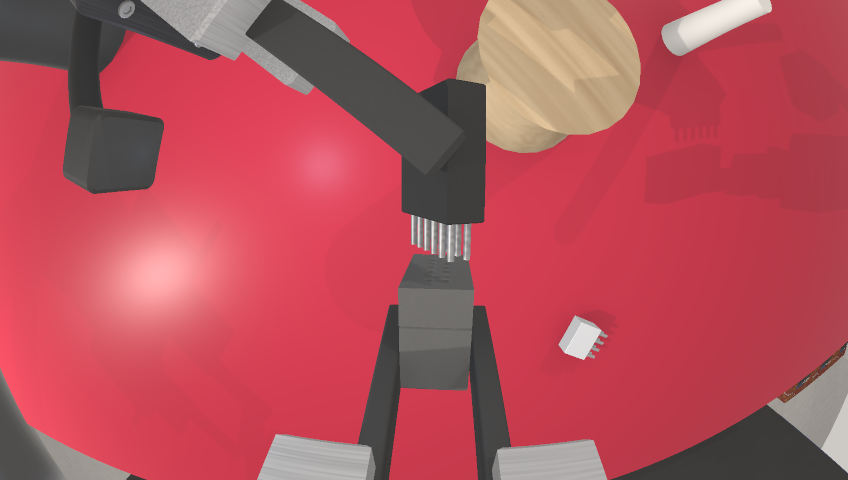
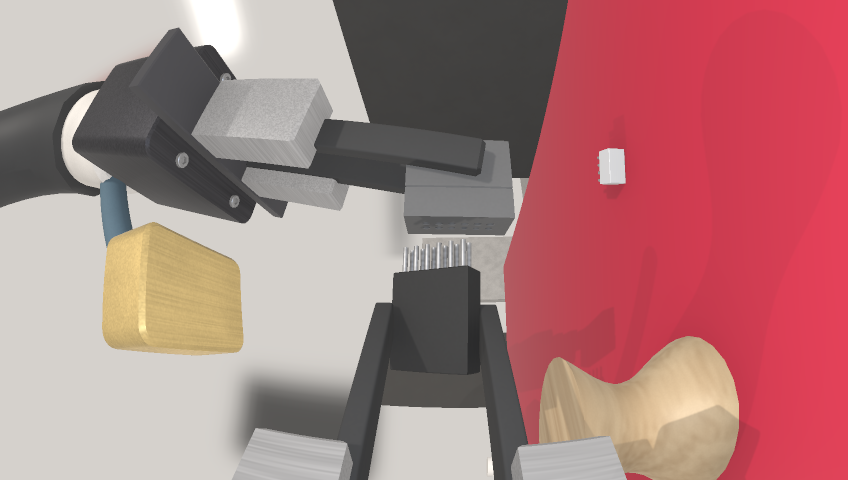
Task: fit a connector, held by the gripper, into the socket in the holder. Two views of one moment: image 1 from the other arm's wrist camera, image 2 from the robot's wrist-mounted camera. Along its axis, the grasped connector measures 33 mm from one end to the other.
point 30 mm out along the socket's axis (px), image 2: (457, 337)
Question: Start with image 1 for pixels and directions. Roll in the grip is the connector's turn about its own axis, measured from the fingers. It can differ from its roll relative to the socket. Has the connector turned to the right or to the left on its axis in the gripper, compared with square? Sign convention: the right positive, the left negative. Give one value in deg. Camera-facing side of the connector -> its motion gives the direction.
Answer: 29.1
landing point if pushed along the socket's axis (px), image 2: (436, 225)
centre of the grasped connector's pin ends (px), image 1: (437, 250)
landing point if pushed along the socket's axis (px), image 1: (437, 276)
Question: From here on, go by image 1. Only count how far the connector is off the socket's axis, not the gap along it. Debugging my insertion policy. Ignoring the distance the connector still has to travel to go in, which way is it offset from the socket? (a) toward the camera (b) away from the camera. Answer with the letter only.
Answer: a
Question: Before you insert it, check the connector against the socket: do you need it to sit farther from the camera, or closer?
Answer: Farther
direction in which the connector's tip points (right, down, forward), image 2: [0.03, -0.96, 0.29]
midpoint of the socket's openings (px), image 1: (438, 268)
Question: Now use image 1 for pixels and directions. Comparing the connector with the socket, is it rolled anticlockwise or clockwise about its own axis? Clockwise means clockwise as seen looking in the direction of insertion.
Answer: anticlockwise
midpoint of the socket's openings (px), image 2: (458, 226)
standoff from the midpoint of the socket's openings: 5.6 mm
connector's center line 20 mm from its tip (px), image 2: (435, 320)
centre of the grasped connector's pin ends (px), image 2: (436, 245)
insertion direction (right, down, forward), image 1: [-0.01, 0.98, 0.20]
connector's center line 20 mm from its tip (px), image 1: (439, 155)
